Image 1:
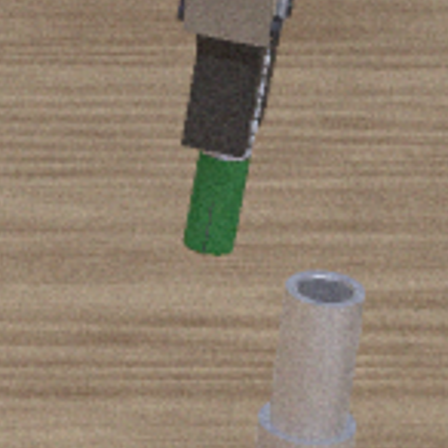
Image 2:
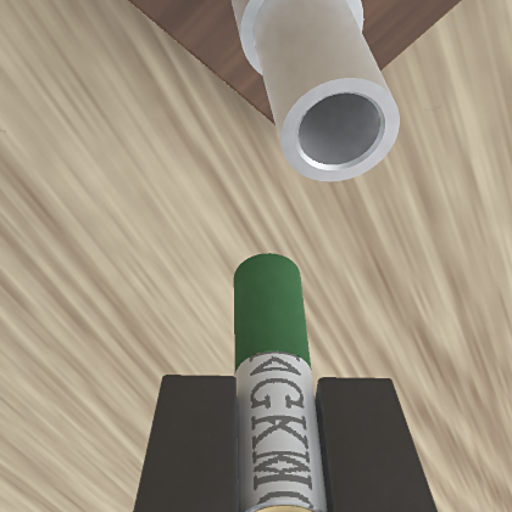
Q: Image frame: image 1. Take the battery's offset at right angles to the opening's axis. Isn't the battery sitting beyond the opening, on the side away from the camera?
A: Yes

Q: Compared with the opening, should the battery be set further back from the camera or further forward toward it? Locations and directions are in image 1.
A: Further forward

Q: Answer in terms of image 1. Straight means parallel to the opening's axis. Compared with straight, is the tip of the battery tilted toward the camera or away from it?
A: The tip is tilted 5° toward the camera.

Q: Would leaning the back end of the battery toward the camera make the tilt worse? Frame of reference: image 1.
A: No

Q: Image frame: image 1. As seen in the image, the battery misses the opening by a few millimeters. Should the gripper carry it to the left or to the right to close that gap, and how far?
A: To the right, 24 mm

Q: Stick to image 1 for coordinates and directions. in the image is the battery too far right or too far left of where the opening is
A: too far left

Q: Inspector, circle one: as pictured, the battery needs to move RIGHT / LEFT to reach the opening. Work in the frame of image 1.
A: Right

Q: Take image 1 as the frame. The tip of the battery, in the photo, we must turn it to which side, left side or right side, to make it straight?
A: right

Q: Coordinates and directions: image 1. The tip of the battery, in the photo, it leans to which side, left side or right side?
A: left

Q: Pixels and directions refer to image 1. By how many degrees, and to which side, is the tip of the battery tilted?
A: 3° to the left
